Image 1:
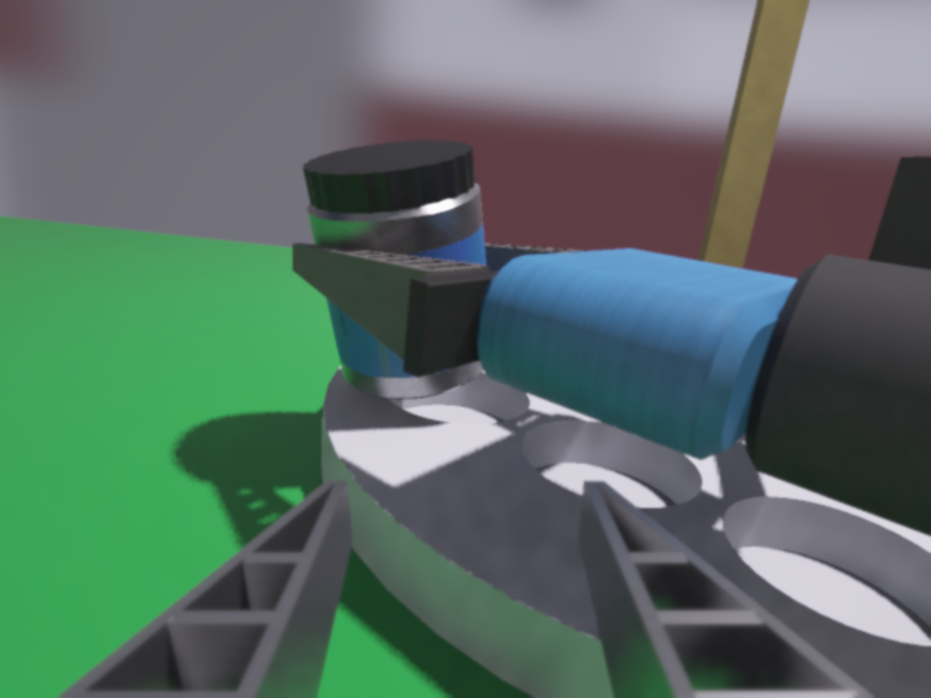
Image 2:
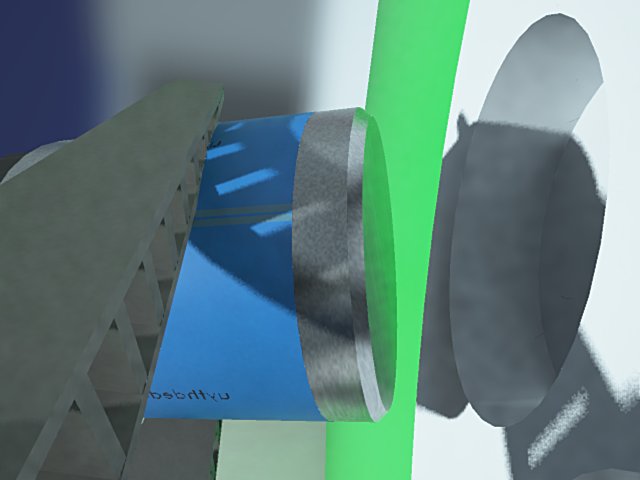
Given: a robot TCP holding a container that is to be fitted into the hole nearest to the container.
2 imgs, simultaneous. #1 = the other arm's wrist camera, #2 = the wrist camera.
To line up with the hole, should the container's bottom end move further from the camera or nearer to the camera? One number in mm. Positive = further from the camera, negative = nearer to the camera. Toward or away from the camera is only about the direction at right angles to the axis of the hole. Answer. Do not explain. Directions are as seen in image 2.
-18
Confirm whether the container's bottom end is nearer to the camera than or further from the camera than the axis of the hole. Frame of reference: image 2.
further
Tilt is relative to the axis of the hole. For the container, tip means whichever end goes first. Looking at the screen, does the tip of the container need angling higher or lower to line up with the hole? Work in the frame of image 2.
Lower
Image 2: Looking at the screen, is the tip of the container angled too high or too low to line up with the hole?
Too high
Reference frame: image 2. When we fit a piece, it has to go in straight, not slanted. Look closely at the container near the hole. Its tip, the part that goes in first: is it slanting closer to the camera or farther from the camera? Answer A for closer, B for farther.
A
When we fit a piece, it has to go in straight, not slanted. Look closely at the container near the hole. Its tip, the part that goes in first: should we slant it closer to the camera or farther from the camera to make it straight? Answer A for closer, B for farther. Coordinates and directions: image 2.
B
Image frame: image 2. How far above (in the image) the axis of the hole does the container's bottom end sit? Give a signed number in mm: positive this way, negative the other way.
-9
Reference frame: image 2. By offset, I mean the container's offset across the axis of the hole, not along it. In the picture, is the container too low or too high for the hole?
It's too low in the picture.
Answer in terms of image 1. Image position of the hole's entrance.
(457, 392)
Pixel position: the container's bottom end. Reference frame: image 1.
(417, 360)
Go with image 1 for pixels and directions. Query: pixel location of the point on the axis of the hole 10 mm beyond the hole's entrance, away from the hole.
(459, 370)
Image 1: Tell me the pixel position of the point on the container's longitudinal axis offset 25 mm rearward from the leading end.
(409, 304)
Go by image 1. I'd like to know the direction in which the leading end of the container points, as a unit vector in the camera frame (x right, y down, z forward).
[0.09, 0.88, 0.47]
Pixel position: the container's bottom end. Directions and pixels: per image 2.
(383, 261)
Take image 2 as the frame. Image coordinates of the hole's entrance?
(501, 223)
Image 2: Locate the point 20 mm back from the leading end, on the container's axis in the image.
(287, 266)
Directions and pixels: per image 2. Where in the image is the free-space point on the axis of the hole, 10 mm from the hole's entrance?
(439, 215)
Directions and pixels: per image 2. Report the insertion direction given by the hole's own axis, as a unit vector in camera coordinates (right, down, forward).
[0.99, 0.12, -0.01]
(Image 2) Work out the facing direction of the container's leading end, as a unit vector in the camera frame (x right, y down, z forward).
[0.97, -0.06, -0.22]
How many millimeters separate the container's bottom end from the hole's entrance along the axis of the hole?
16 mm
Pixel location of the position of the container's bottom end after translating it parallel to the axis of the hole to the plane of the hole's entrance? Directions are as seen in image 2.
(464, 271)
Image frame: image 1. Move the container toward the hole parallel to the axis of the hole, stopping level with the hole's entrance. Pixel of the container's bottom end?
(414, 397)
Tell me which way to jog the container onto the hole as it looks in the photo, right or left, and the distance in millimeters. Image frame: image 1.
Right, 18 millimeters
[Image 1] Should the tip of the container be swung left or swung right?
It should be swung left.
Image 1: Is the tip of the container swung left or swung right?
It's swung right.
